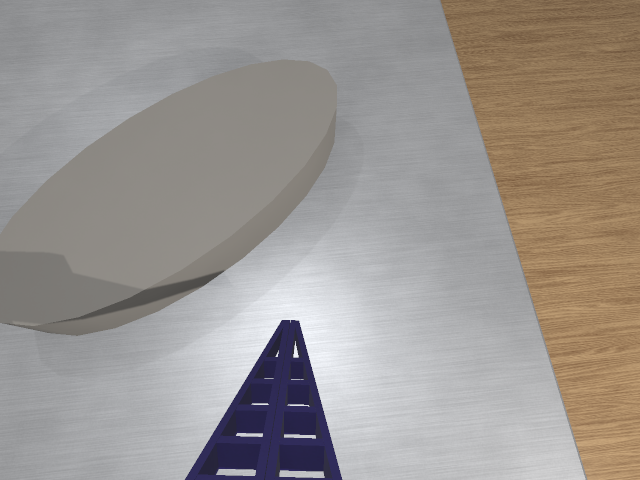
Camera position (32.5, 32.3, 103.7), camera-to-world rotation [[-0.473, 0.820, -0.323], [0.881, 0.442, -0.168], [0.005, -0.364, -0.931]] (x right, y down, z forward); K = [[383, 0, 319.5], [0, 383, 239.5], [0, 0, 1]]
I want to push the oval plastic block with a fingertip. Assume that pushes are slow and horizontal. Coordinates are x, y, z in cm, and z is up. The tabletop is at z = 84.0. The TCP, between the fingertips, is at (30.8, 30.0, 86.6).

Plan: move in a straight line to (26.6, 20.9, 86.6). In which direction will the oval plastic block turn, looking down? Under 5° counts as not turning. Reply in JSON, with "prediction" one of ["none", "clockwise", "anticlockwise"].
{"prediction": "none"}

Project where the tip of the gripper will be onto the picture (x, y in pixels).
(175, 169)

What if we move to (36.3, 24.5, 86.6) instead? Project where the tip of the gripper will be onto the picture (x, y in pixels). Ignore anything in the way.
(108, 381)

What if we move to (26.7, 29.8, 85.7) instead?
(327, 254)

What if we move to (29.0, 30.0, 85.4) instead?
(309, 298)
